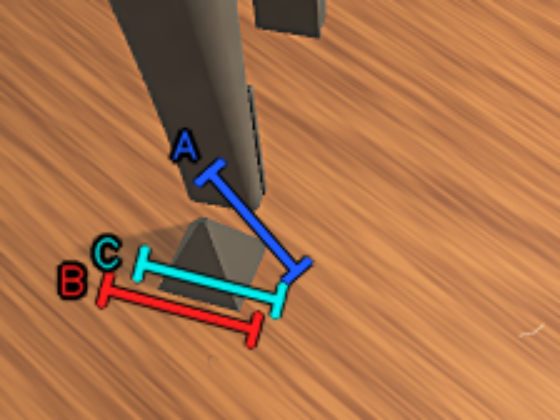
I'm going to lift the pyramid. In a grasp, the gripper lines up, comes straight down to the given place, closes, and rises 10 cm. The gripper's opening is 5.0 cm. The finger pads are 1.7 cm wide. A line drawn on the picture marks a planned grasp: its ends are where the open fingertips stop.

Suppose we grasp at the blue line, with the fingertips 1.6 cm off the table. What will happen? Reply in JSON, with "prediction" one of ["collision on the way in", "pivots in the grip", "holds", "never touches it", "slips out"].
{"prediction": "slips out"}
